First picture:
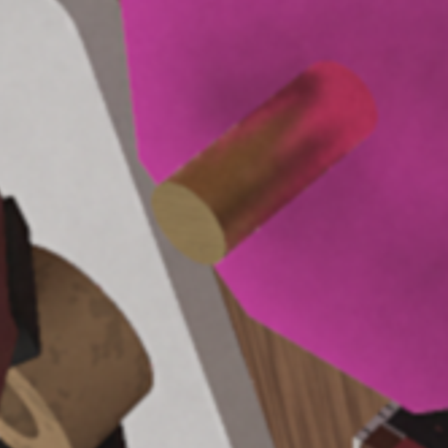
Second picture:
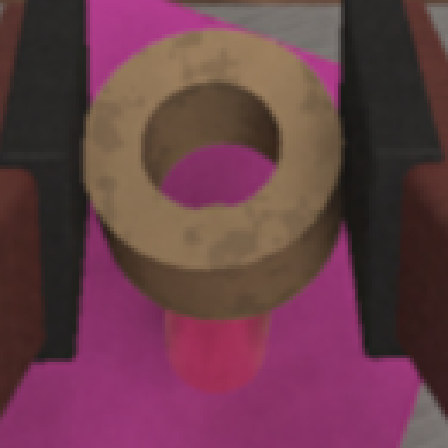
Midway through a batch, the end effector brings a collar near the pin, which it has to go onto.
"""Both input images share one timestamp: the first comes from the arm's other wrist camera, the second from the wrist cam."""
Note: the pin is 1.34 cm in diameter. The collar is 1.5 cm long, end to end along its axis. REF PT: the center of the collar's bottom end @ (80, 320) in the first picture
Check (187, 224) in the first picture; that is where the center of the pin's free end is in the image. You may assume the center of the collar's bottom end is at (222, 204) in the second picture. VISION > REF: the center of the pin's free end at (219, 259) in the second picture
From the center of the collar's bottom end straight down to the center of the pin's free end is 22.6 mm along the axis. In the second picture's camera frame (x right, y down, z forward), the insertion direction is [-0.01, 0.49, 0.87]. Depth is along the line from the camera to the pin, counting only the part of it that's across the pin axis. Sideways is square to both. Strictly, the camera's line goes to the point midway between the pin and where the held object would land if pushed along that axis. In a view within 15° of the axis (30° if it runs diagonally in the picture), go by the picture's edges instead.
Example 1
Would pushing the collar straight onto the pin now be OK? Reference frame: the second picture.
No. Tilt the collar's rear end 5 degrees to the right, pivoting on its leading end. Shift the collar 2 mm away from the viewer. Then push it straight on.

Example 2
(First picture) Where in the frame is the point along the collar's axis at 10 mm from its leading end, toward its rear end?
(26, 370)

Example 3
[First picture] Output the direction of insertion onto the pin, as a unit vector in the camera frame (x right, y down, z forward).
[0.73, -0.54, 0.42]

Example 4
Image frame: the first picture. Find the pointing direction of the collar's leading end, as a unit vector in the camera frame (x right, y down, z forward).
[0.70, -0.61, 0.36]

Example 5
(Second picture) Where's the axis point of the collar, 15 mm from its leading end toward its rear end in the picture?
(210, 145)

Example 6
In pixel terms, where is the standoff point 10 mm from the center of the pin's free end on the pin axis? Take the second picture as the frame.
(220, 229)

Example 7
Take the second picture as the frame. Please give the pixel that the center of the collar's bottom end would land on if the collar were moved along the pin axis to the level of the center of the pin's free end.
(219, 274)

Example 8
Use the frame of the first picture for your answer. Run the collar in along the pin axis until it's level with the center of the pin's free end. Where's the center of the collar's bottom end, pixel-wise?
(196, 225)
